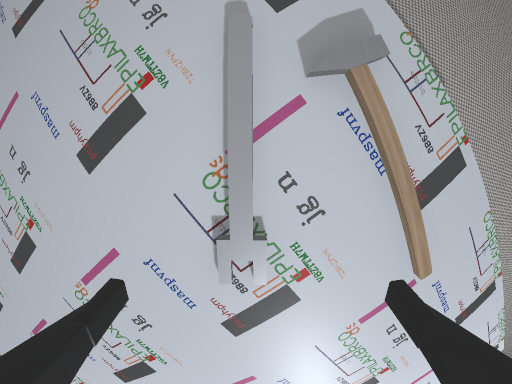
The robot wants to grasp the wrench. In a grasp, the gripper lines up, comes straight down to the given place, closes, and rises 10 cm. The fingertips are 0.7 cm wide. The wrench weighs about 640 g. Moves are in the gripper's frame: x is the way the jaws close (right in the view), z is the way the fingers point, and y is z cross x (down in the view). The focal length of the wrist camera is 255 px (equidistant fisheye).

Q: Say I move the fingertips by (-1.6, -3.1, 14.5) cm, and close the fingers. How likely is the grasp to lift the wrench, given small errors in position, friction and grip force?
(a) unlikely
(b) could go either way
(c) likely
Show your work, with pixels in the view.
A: Open fingertips: (181, 168) and (298, 168)
Their height above the table: 0.9 cm
Way in: clear.
The fingers overlap it by 0.4 cm from their tips.
Width at the pads: 2.1 cm
Once gripped, the pads press on it head-on.
Weight: about 640 g
Center of mass: (240, 166), 0.1 cm horizontally from the middle of where it's gripped
The pads can hold that.
Answer: c

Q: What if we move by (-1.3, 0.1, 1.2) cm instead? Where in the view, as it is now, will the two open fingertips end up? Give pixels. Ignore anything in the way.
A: (115, 274) and (349, 280)

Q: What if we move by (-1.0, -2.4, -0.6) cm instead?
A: (86, 239) and (384, 244)

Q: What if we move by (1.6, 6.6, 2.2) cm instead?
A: (194, 360) and (368, 353)

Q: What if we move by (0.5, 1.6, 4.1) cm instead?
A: (172, 275) and (358, 275)
